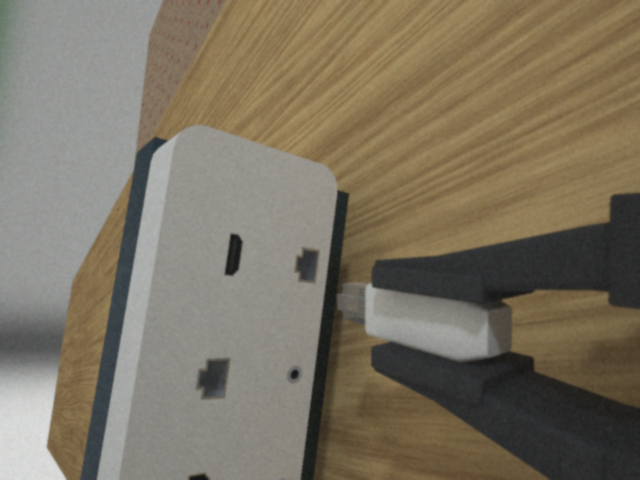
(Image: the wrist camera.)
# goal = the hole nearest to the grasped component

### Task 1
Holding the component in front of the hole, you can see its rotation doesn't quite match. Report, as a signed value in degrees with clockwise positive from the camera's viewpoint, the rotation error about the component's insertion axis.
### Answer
-9 degrees
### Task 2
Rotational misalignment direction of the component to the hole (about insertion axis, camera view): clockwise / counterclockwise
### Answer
counterclockwise
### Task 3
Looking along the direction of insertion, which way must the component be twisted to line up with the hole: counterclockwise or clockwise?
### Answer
clockwise
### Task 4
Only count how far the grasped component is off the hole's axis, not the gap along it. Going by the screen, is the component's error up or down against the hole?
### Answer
The error is down on the screen.
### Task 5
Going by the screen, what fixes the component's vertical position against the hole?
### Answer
Bring it higher
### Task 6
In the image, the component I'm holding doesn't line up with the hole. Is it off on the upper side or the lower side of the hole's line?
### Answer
lower
